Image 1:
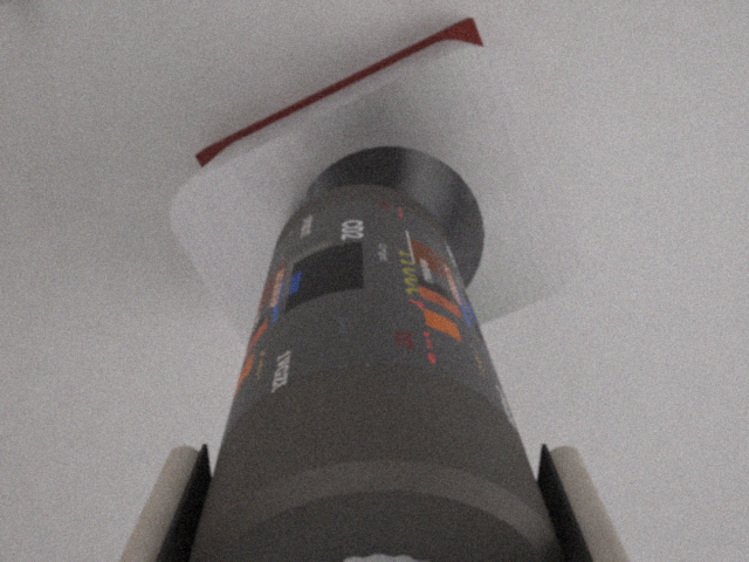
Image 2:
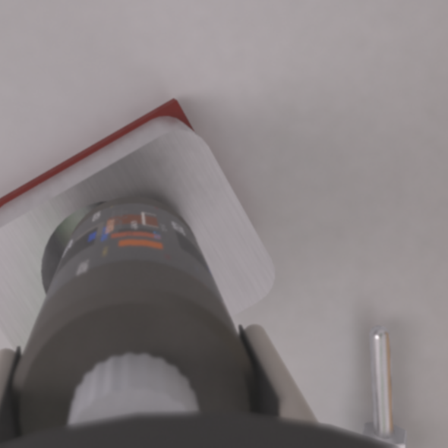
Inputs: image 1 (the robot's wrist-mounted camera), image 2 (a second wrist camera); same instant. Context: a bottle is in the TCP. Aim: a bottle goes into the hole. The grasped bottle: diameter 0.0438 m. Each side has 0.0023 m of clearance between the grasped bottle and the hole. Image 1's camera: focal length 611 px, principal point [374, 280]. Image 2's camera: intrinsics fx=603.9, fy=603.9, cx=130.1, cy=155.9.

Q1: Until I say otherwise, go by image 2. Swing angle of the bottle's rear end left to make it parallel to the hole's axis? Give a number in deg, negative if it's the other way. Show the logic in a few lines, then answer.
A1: Leading end at [132, 261]
50 mm back along its center line: [133, 319]
If it were straight, that would be at [141, 329]
The difference has a component of 7.6 px left
At about 4.1 px/mm, that's 7.6 / 4.1 = 1.9 mm
Its rear end leans asin(1.9 / 50) = 2° that way, so its leading end points right
Answer: -2
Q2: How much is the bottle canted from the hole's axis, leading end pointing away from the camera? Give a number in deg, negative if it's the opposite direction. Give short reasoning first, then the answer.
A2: If it were straight, the bottle would be seen about 19° from end-on
It's seen about 16° from end-on
Its rear end leans 19 - 16 = 3° towards the camera, so its leading end points away from the camera
Answer: 3
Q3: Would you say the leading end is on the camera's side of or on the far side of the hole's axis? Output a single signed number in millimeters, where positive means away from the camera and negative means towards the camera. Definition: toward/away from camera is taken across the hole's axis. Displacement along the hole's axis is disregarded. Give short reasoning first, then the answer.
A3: Image 2: leading end at [132, 261], hole at [113, 270]
Image 1: leading end at [362, 266], hole at [388, 242]
Let g be the gap along the axis, d the offset away from image 2's camera, and s the offset to the right in image 2
s ≈ 6.6 mm
In image 2 it looks -2.7 mm out along the axis: 0.34 g + 0.94 d - 0.04 s = -2.7
In image 1 it looks 5.7 mm out along the axis: 0.34 g - 0.94 d - 0.07 s = 5.7
Solving: g = 5.5 mm, d = -4.6 mm
Answer: -4.6
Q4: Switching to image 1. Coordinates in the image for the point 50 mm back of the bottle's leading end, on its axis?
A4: [367, 389]
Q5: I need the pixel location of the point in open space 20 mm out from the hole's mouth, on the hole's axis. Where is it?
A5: [390, 272]
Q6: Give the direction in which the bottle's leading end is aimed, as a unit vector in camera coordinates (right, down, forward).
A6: [-0.04, -0.45, 0.89]
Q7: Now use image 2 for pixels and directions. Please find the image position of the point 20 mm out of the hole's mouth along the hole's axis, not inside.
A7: [114, 293]
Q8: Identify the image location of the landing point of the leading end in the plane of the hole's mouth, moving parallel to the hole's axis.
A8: [131, 256]
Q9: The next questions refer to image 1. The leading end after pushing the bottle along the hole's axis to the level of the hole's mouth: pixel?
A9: [362, 259]
